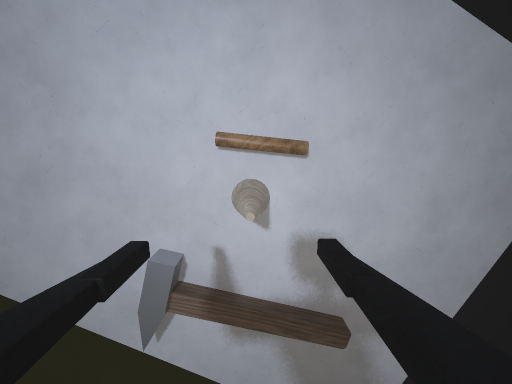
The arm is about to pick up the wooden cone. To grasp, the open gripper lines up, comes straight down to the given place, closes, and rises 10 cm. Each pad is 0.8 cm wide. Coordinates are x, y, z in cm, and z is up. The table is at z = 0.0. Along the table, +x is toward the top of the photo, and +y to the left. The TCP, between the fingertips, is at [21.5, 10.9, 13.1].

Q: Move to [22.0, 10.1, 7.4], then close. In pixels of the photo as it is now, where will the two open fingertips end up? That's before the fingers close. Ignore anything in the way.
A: [192, 214] and [305, 213]

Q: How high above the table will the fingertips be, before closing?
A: 7.4 cm

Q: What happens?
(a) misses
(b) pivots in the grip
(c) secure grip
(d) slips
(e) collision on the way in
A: c

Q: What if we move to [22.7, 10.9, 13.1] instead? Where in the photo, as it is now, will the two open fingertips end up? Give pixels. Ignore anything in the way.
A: [148, 229] and [318, 227]

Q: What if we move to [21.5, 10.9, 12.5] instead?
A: [154, 244] and [313, 242]
